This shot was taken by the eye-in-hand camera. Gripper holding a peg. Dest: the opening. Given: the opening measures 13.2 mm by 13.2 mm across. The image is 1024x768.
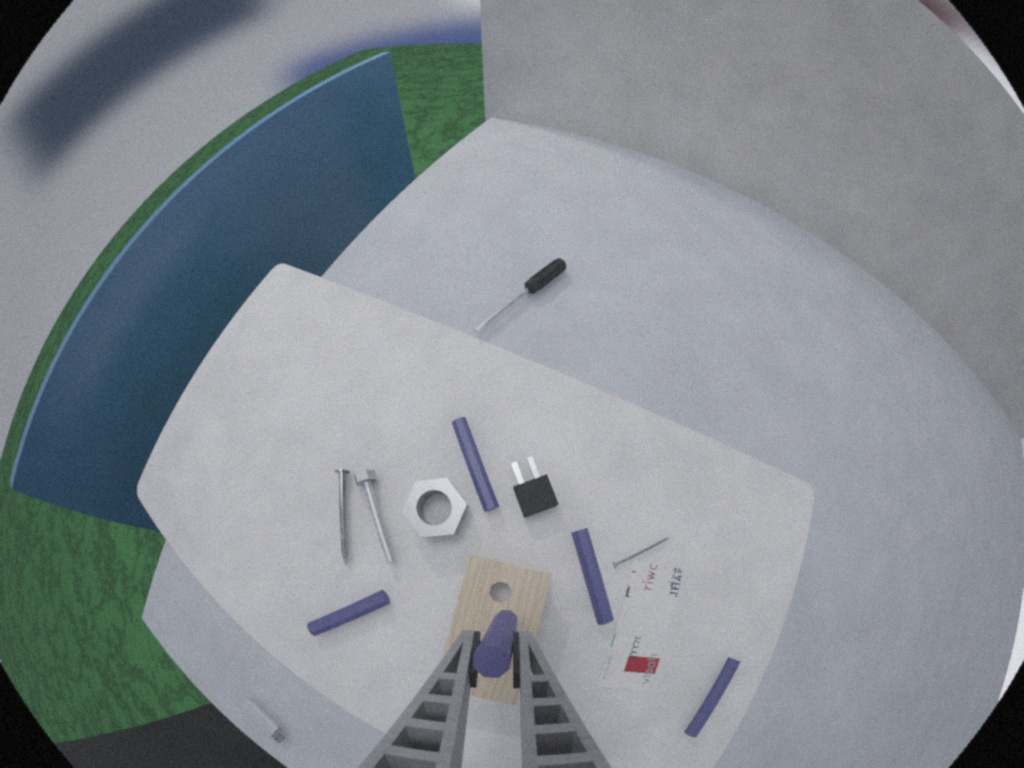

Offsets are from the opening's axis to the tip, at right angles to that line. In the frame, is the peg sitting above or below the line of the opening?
Below
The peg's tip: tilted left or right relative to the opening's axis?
right
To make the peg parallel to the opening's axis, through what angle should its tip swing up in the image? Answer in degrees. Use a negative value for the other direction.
+1
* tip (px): (506, 620)
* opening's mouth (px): (500, 592)
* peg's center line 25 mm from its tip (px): (502, 631)
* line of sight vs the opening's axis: 8°
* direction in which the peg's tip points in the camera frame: [0.05, 0.43, 0.90]
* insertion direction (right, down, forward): [0.00, 0.42, 0.91]
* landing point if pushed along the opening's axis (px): (506, 606)
